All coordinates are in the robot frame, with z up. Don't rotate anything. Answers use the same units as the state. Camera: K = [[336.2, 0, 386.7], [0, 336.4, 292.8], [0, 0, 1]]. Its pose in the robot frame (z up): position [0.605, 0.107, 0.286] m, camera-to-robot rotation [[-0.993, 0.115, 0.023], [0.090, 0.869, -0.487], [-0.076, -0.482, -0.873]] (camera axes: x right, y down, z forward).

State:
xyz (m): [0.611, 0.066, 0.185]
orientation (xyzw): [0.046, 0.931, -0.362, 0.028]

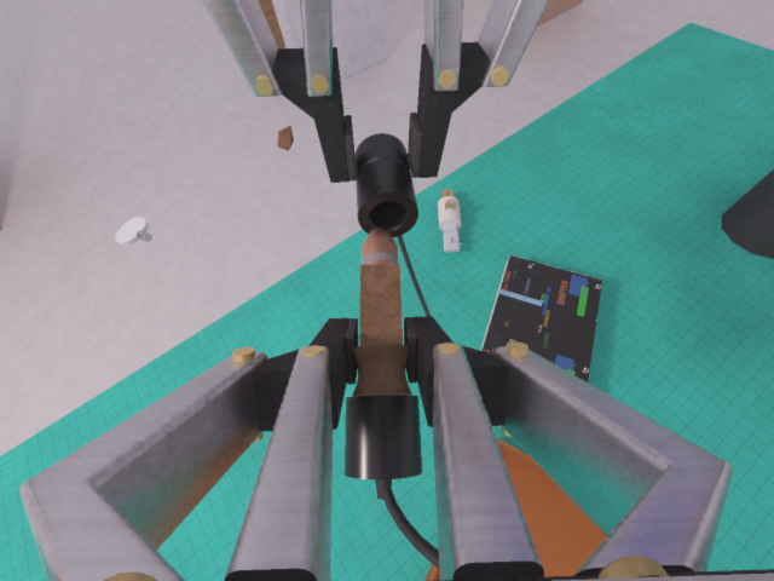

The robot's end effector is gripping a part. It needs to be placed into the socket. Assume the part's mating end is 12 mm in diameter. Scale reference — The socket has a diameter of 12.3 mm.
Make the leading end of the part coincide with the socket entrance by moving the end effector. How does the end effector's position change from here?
[-0.004, -0.004, 0.003]
